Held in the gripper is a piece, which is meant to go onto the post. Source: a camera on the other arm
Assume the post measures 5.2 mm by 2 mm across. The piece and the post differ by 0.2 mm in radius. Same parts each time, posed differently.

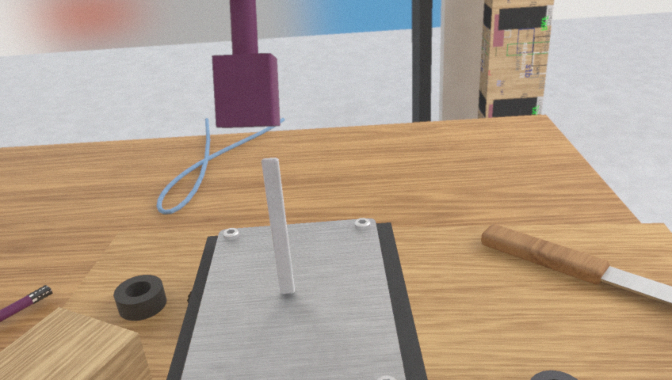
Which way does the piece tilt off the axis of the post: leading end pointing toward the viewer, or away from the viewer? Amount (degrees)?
22° toward

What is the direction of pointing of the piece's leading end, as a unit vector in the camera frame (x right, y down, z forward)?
[0.04, 0.99, 0.10]

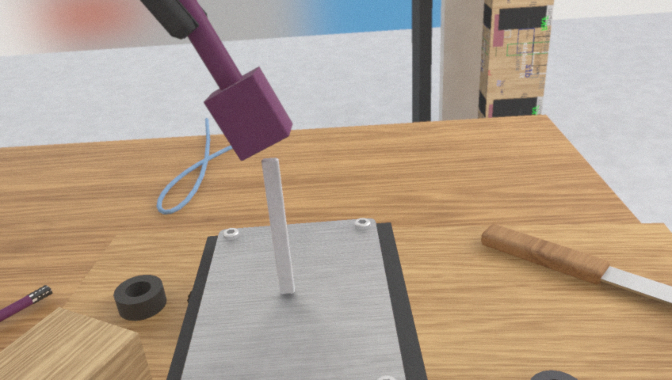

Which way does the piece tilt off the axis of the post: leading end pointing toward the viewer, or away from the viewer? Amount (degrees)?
10° toward

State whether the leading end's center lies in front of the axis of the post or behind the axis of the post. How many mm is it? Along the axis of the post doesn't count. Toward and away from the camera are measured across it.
1.1 mm behind

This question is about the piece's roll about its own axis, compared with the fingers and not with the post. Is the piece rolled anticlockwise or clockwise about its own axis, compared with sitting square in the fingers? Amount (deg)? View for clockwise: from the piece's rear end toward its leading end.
0°

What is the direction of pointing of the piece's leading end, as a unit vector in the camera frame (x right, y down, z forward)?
[0.48, 0.81, 0.33]

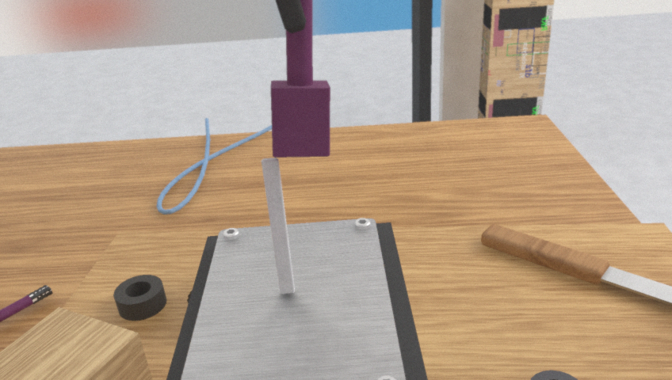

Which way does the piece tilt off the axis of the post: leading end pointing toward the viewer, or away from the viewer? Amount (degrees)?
8° toward

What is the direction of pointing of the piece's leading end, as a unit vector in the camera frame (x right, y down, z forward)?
[-0.01, 0.94, 0.35]

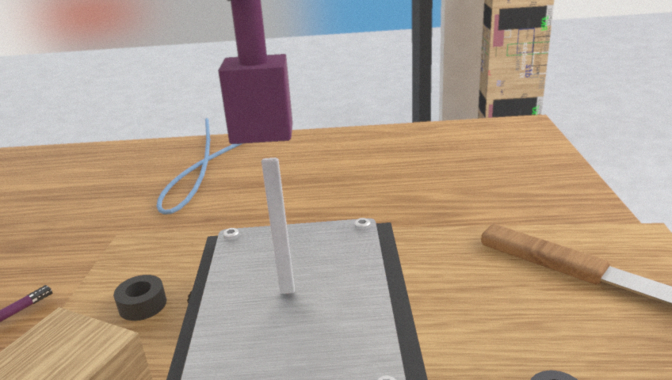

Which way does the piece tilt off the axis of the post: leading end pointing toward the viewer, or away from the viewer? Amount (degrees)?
1° toward

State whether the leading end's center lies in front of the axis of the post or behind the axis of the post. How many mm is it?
9.4 mm in front

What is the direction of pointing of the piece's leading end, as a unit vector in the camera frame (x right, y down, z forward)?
[0.05, 0.88, 0.47]

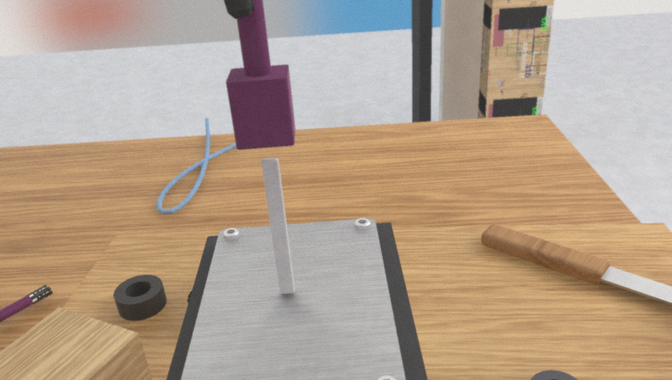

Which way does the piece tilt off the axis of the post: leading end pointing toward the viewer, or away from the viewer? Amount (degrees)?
0°

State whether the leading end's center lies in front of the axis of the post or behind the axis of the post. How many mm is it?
0.0 mm

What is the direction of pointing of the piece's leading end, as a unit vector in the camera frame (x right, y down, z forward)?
[0.07, 0.87, 0.48]
